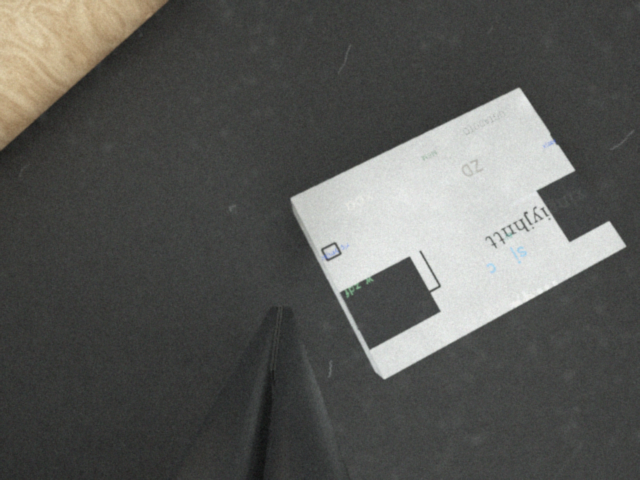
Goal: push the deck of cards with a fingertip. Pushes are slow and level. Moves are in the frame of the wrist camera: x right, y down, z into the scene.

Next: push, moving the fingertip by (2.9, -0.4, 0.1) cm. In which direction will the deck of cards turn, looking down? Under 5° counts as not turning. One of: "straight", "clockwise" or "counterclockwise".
counterclockwise

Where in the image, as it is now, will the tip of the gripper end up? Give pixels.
(377, 305)

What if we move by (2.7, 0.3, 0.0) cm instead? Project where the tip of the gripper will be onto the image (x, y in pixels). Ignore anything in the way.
(371, 329)

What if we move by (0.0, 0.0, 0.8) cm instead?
(284, 313)
